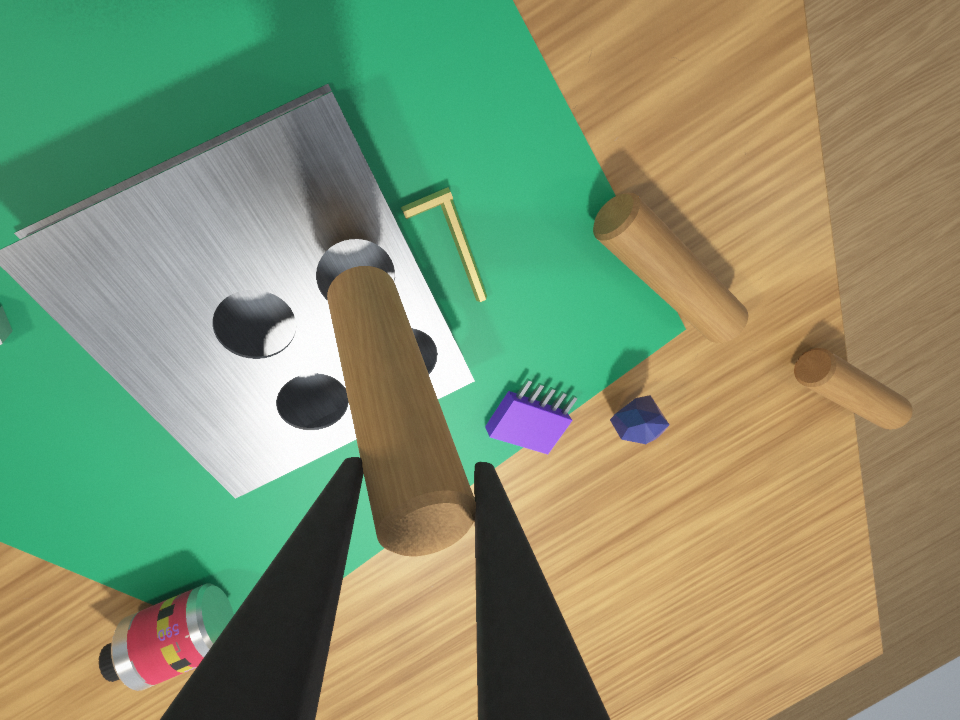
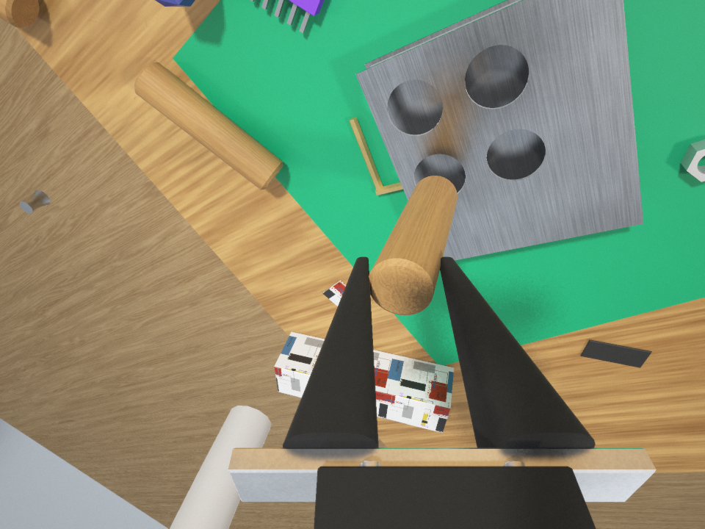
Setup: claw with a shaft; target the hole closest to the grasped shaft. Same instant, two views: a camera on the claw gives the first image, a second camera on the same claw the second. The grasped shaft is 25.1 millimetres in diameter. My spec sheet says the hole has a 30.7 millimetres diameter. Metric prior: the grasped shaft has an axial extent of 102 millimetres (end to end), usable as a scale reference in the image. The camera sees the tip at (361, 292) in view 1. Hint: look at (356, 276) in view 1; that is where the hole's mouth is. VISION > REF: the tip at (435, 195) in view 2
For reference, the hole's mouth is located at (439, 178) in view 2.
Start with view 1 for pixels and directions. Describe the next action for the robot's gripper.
Tilt the shaft's rear end 9° toward the camera, pivoting on its tip. Then slide it straight in.
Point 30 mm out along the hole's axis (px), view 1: (364, 310)
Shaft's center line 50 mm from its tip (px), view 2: (421, 232)
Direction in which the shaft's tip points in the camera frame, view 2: [0.30, -0.48, 0.83]
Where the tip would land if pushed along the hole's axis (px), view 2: (438, 180)
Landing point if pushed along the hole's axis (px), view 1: (356, 272)
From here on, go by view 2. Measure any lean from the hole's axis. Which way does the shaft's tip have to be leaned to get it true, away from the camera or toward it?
Toward
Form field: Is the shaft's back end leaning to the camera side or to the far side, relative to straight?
The back end leans 9° to the camera side.
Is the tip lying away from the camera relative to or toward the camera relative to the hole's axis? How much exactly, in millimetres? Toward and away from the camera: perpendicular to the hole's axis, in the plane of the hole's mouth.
Away, 1.8 mm
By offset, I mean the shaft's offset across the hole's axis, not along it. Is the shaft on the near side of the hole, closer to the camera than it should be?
No
